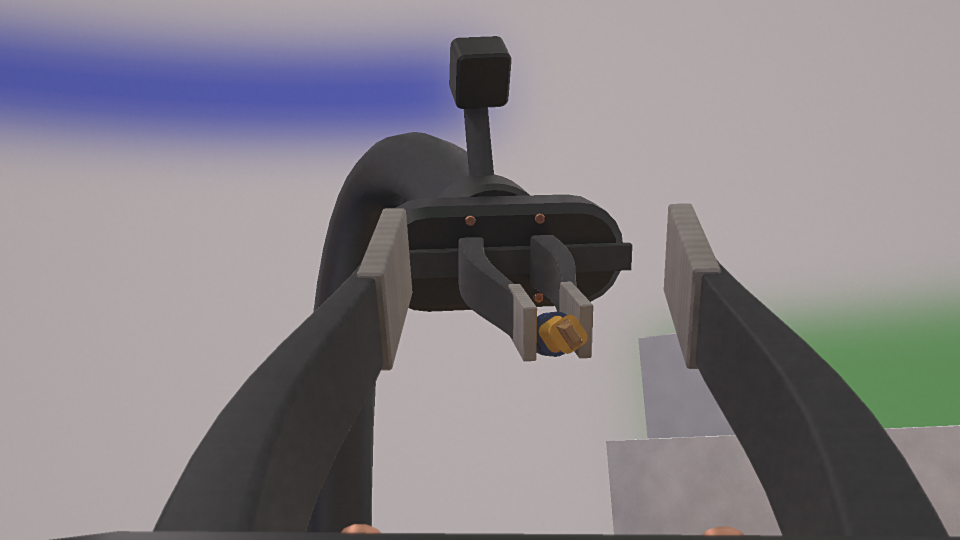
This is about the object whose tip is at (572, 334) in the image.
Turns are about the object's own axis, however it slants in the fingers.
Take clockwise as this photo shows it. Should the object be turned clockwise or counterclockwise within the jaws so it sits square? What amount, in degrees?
31 deg clockwise

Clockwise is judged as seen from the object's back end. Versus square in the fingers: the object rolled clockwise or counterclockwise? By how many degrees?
31 deg clockwise

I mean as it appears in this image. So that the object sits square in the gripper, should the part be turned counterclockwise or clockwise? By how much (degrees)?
31 deg clockwise

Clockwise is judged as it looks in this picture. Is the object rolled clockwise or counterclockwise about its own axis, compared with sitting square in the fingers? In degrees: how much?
31 deg counterclockwise
